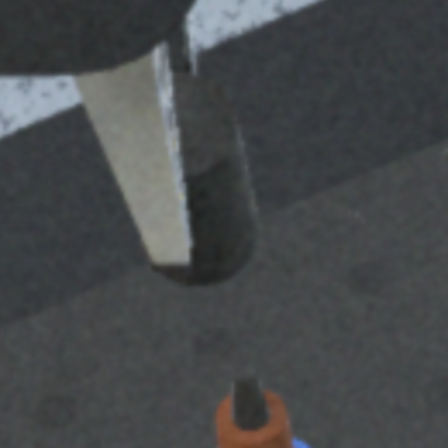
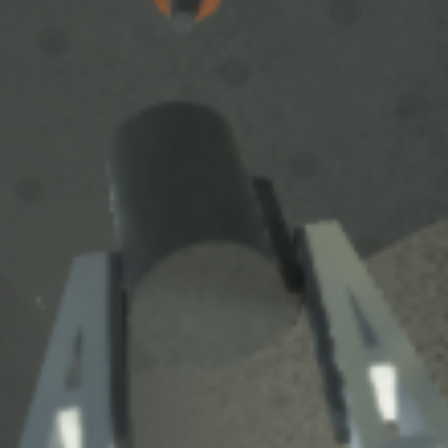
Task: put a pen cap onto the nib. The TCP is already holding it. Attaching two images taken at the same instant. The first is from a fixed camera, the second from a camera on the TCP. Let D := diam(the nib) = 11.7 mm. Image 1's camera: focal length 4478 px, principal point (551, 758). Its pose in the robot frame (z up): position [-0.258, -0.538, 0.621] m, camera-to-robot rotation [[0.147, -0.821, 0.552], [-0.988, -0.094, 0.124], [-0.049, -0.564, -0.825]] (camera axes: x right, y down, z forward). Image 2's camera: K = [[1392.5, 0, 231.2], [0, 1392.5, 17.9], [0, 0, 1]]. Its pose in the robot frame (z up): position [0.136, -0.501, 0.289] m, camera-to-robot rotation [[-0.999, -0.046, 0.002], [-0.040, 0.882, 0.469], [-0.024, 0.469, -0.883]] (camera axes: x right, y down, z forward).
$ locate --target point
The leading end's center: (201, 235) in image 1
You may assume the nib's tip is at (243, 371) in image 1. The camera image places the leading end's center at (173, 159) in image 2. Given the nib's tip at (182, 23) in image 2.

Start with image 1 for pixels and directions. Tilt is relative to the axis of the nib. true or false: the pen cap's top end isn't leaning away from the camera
true
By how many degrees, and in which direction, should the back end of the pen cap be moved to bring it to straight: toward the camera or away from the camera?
11°, away from the camera
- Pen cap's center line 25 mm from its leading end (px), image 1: (179, 142)
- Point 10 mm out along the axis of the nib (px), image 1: (236, 327)
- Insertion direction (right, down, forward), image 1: [0.05, 0.56, 0.82]
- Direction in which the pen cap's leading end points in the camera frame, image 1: [0.05, 0.40, 0.92]
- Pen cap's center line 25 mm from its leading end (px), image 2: (203, 283)
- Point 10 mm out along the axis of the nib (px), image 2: (178, 58)
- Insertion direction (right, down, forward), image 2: [0.02, -0.47, 0.88]
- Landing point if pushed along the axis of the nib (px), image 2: (186, 40)
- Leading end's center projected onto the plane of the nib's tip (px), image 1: (224, 372)
